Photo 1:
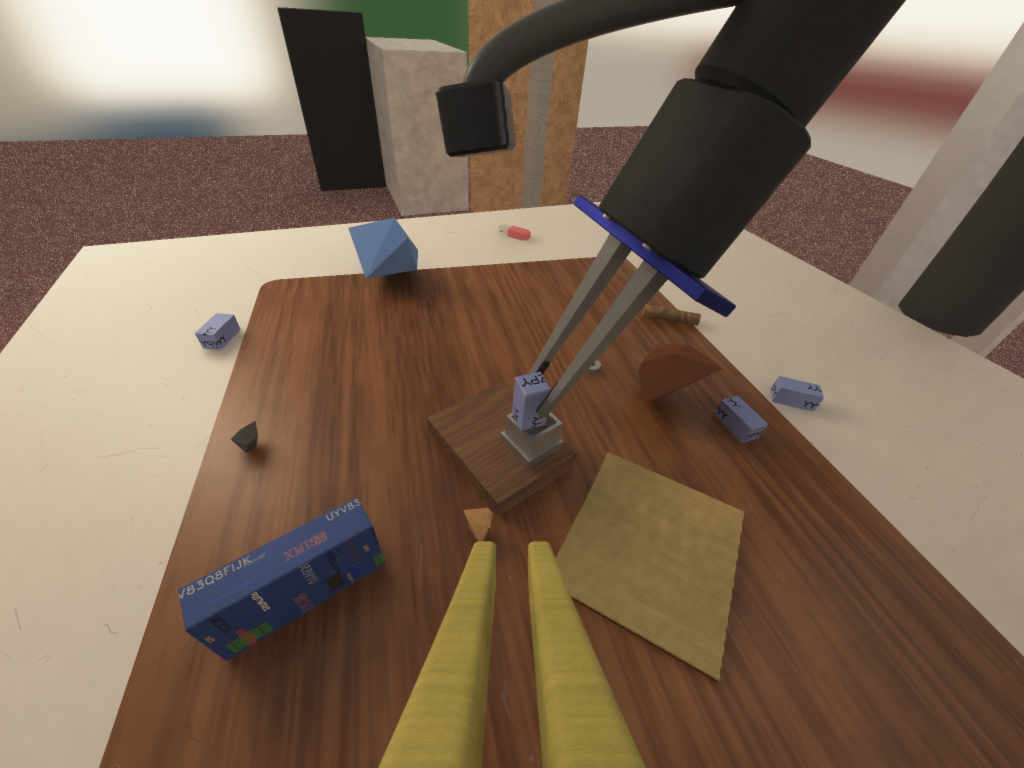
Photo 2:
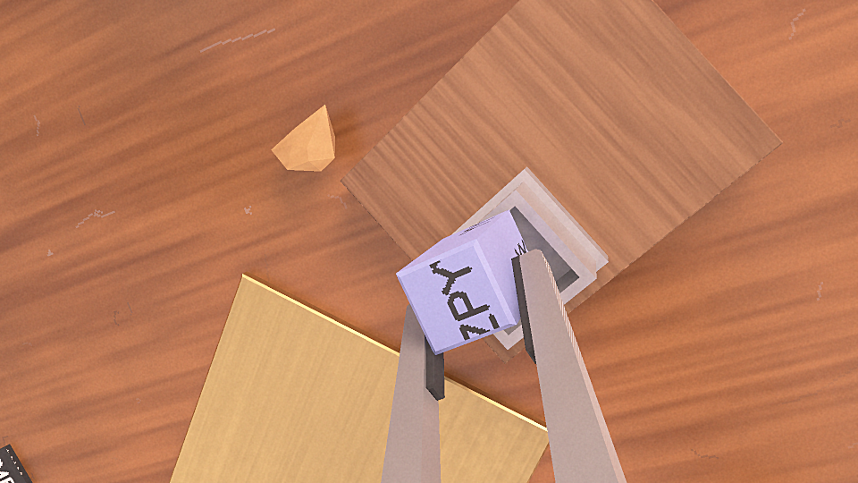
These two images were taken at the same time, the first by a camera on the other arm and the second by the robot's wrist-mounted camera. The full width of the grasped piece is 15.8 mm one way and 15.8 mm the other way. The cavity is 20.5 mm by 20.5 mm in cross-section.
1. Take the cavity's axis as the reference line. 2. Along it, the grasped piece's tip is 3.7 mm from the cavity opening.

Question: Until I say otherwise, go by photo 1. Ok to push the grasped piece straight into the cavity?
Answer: Not yet. Tilt the grasped piece's rear end 3 degrees farther from the camera, pivoting on its tip. Turn it 17 degrees counterclockwise, as seen from its rear end. Move the grasped piece 4 mm right and 4 mm farther from the camera. Then guide it straight in.

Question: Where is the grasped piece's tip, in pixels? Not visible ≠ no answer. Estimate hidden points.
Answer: (528, 419)

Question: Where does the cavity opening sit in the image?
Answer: (534, 419)

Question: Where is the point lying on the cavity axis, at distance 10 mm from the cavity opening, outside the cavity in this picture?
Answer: (535, 408)

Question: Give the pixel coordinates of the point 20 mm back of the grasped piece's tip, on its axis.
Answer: (531, 397)

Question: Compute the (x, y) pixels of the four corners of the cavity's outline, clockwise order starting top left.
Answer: (511, 416), (536, 403), (557, 422), (532, 436)

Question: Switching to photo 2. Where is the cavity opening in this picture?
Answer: (511, 271)

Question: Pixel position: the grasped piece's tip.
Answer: (491, 257)

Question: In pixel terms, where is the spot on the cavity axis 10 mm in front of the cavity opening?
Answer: (505, 283)

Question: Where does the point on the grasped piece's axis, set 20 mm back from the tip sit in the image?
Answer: (470, 281)

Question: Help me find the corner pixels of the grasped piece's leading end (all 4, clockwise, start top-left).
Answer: (448, 239), (507, 213), (536, 275), (476, 299)

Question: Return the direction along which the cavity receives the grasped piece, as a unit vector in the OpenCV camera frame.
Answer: [0.23, -0.19, 0.95]

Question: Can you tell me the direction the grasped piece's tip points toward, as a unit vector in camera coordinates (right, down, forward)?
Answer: [0.29, -0.20, 0.94]

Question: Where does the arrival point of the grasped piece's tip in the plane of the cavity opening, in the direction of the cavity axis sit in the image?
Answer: (494, 253)

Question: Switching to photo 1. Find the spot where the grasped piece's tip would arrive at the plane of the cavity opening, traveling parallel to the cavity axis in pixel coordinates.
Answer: (527, 423)
